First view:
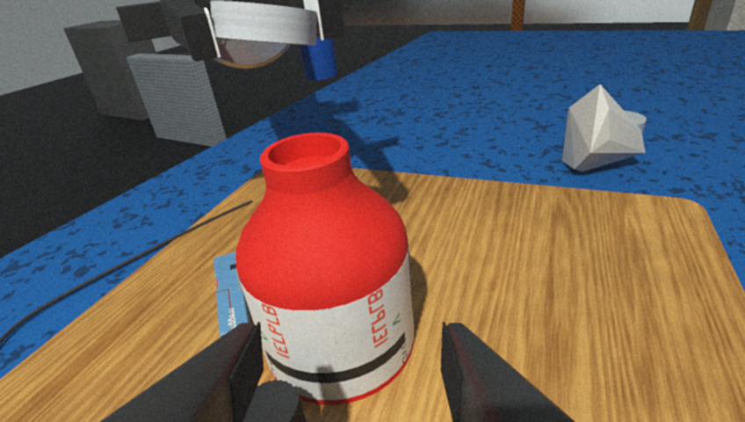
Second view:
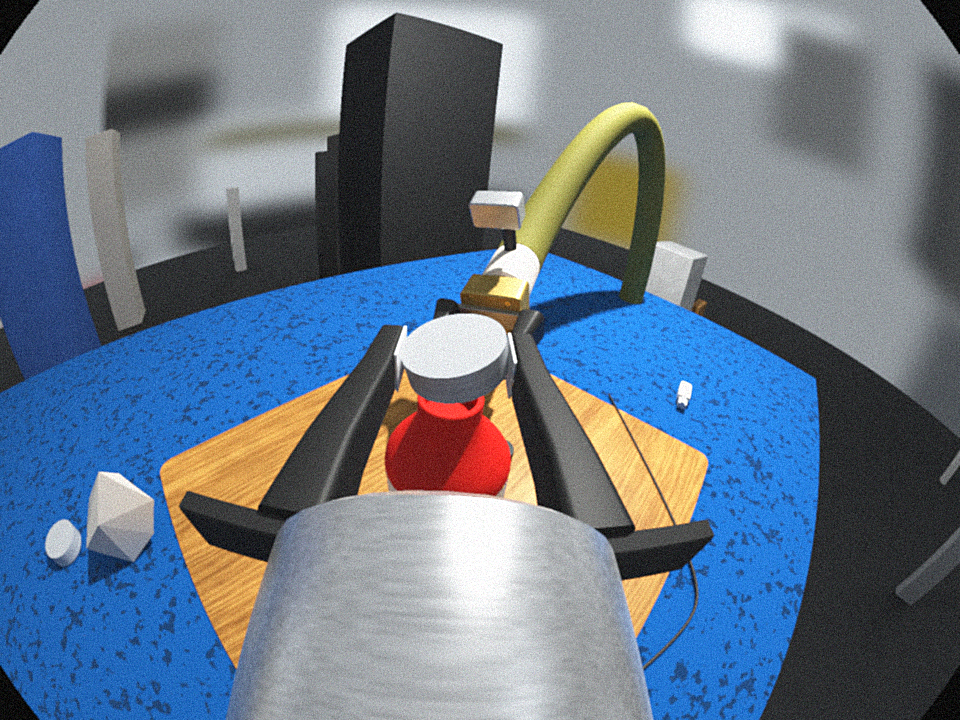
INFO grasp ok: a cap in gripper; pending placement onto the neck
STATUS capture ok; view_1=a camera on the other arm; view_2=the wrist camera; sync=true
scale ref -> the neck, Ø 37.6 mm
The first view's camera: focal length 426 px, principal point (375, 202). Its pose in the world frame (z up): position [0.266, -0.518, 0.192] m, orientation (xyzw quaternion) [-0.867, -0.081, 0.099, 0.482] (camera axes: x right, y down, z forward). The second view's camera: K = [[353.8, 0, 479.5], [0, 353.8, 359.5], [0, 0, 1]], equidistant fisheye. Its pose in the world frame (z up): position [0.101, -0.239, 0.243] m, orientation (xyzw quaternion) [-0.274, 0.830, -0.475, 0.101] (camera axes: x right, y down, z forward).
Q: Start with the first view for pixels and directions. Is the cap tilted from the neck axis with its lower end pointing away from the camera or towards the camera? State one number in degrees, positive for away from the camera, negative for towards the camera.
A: -8
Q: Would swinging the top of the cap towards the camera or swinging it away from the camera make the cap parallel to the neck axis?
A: towards
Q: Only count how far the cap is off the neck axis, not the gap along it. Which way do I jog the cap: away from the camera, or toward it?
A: toward
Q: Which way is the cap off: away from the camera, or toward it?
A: away
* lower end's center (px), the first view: (265, 40)
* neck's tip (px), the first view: (304, 149)
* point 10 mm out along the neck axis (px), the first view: (300, 127)
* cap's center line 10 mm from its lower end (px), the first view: (265, 15)
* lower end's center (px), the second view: (458, 367)
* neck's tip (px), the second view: (450, 396)
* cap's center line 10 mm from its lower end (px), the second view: (454, 348)
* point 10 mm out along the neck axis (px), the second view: (451, 381)
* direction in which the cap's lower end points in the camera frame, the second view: [0.13, 0.78, 0.62]
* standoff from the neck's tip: 40 mm
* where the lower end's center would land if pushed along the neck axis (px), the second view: (453, 435)
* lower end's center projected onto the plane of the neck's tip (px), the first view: (284, 127)
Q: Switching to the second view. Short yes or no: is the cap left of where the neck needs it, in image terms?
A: No
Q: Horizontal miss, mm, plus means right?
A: 3 mm
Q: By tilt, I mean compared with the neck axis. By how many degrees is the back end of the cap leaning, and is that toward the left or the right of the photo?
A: 13°, toward the left.
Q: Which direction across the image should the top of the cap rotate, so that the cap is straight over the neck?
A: Right
